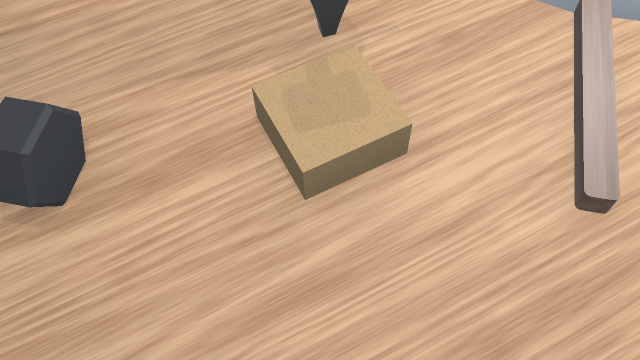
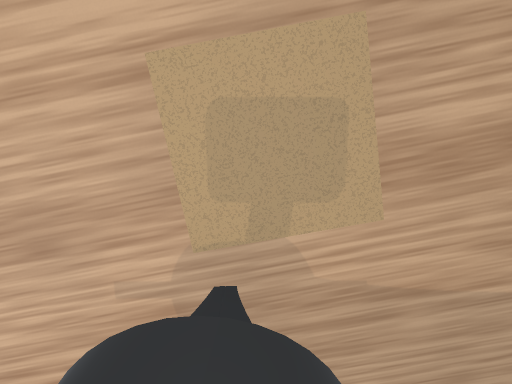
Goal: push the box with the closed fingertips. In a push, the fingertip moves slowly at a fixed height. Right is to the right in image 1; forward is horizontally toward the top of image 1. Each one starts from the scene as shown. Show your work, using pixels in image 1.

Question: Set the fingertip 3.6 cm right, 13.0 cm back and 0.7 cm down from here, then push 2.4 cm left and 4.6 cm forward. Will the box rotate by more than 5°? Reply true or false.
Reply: Center of mass: [330, 120]
Path: [395, 216] to [348, 145]
The line of the push goes through the center of mass.
That leaves almost no lever to turn it.
Answer: false

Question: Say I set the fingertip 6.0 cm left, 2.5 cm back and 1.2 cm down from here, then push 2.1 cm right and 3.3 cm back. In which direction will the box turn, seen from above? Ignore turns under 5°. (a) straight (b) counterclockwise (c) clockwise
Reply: Center of mass: [330, 120]
Path: [234, 76] to [264, 117]
Looking along the push, its line passes 3.1 cm right of the center of mass.
Pushing on the right turns it counterclockwise.
Answer: b

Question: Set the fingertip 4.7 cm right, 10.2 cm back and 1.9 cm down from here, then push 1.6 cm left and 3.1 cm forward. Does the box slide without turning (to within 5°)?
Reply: Center of mass: [330, 120]
Path: [409, 184] to [378, 140]
Looking along the push, its line passes 2.2 cm right of the center of mass.
Pushing on the right turns it counterclockwise.
Answer: No
